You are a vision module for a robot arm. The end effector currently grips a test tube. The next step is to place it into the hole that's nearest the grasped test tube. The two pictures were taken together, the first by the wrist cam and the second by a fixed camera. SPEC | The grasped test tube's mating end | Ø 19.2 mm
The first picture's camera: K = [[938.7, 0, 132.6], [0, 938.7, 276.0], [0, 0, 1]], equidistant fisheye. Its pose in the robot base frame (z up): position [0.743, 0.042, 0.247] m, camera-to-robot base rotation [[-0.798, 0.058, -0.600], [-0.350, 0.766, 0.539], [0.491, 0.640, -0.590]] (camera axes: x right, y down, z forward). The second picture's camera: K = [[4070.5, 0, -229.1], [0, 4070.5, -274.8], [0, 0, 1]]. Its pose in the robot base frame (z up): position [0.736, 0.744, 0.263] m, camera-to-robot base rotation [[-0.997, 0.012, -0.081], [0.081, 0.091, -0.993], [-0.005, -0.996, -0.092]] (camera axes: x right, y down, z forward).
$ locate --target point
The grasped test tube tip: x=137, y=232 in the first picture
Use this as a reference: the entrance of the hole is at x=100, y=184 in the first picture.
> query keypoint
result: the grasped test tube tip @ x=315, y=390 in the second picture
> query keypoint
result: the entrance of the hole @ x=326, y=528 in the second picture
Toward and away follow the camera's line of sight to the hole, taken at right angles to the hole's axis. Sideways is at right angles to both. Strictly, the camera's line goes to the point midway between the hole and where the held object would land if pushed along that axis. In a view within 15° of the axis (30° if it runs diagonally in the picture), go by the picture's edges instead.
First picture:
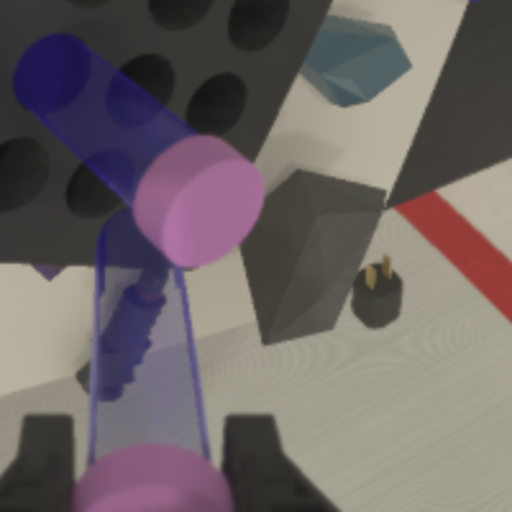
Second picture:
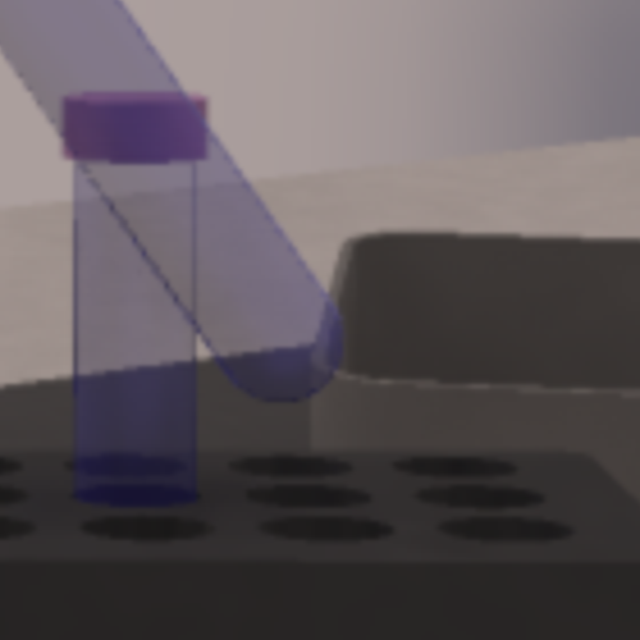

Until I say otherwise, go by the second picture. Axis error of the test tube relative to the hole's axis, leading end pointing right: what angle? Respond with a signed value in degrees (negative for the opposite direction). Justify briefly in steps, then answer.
Leading end at x=315, y=390
50 mm back along its center line: x=123, y=115
If it were straight, that would be at x=315, y=56
The difference has a component of 191.4 px left
At about 6.7 px/mm, that's 191.4 / 6.7 = 28.6 mm
Its rear end leans asin(28.6 / 50) = 35° that way, so its leading end points right
Final answer: 35
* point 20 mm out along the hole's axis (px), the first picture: x=142, y=226
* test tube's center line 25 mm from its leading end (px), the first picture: x=139, y=277
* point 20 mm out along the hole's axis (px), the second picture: x=325, y=395
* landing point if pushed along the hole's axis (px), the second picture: x=316, y=530
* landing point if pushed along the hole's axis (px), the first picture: x=93, y=189
